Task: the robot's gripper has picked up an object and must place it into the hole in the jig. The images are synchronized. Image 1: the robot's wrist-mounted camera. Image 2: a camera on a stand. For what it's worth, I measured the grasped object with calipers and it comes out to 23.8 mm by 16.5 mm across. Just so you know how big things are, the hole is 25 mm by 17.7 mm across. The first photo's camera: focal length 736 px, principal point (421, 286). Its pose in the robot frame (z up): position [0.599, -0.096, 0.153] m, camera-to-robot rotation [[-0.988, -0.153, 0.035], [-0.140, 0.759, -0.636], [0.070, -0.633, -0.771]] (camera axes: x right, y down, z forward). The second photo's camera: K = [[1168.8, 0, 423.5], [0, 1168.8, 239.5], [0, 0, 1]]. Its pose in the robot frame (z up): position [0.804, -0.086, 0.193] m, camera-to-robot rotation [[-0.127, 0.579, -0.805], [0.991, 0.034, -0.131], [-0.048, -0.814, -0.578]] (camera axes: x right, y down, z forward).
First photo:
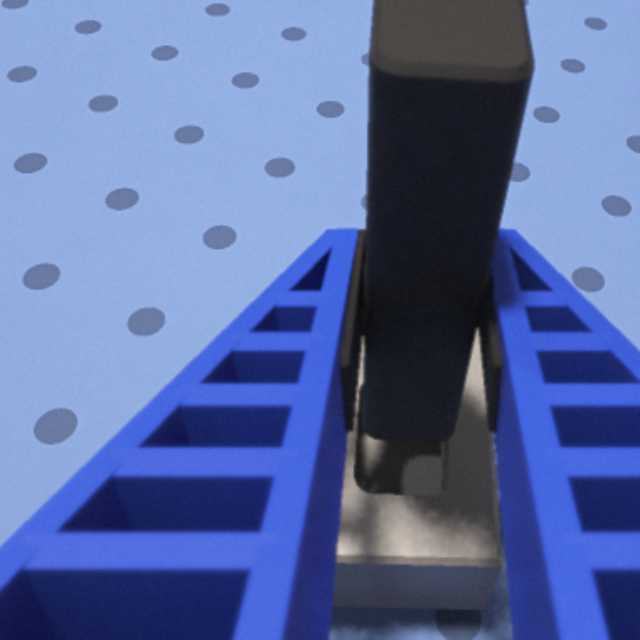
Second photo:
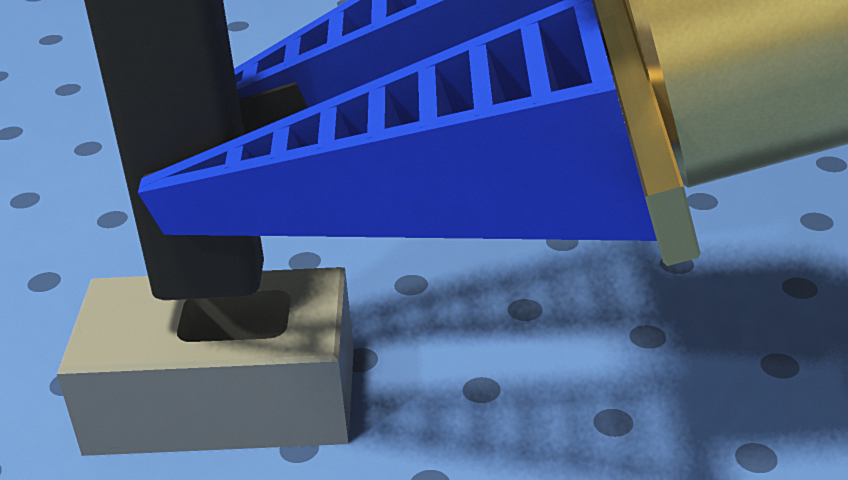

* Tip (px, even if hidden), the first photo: (409, 384)
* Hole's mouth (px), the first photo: (402, 432)
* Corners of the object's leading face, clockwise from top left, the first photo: (372, 334), (447, 337), (450, 440), (366, 437)
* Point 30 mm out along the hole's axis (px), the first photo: (412, 342)
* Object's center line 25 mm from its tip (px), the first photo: (418, 301)
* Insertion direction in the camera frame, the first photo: [-0.07, 0.63, 0.77]
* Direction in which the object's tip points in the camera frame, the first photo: [-0.07, 0.63, 0.77]
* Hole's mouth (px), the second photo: (234, 315)
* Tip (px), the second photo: (209, 278)
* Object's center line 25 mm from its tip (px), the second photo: (191, 184)
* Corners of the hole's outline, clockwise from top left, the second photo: (186, 294), (292, 289), (285, 337), (174, 342)
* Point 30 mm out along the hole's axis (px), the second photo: (214, 206)
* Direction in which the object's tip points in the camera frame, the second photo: [0.05, 0.81, 0.58]
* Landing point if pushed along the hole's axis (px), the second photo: (216, 314)
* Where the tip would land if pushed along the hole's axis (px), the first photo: (406, 413)
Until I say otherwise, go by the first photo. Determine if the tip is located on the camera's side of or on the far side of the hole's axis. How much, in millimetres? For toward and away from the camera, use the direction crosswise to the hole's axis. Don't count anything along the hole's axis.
4 mm to the far side
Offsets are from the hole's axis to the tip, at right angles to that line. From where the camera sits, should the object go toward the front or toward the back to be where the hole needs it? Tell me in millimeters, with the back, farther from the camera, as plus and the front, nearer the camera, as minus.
-4 mm
